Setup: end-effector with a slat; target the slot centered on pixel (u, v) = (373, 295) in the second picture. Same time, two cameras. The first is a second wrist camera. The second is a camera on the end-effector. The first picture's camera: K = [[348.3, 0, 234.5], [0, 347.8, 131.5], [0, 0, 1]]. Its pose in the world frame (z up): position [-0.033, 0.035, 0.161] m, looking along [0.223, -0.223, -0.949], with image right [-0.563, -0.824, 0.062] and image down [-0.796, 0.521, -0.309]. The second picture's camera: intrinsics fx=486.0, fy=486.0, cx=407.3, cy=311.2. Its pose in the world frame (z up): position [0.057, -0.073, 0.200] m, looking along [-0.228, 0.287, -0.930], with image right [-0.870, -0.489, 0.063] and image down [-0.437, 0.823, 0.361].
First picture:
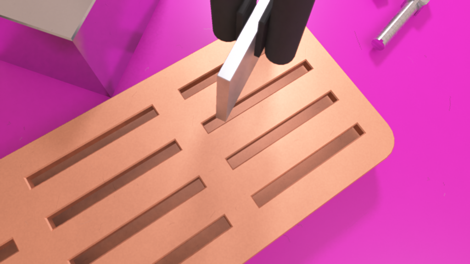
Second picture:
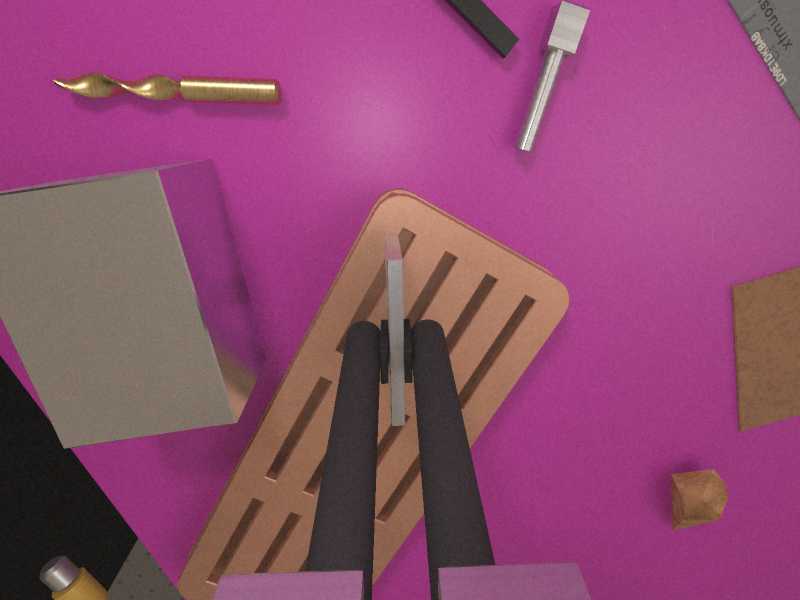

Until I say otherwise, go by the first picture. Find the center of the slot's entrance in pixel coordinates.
x=235, y=63

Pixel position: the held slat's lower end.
x=249, y=65

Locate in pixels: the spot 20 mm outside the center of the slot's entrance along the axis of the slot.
x=238, y=38

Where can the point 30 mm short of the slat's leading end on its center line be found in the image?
x=258, y=23

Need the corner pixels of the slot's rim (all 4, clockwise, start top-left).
x=178, y=89, x=281, y=30, x=288, y=38, x=185, y=98

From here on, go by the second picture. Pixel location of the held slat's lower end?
x=392, y=306

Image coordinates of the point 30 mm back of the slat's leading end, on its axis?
x=395, y=338

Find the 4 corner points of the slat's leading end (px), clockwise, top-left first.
x=384, y=232, x=397, y=232, x=399, y=371, x=388, y=372

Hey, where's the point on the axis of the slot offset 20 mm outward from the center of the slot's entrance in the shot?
x=373, y=314

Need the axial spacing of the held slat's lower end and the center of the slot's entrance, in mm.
7.1 mm

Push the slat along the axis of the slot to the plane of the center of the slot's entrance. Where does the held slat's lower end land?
x=392, y=299

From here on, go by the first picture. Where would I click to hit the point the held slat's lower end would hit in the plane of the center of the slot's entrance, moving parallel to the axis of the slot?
x=247, y=73

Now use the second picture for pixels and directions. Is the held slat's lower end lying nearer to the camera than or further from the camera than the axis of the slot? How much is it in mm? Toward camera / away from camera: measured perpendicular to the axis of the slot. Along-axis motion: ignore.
Further, 2.1 mm

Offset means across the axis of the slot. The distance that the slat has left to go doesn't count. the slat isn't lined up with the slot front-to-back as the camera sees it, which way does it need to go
forward, toward the camera

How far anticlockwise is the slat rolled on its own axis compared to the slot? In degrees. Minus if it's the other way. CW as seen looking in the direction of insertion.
30

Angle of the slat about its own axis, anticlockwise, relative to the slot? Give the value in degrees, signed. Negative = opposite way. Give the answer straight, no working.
30
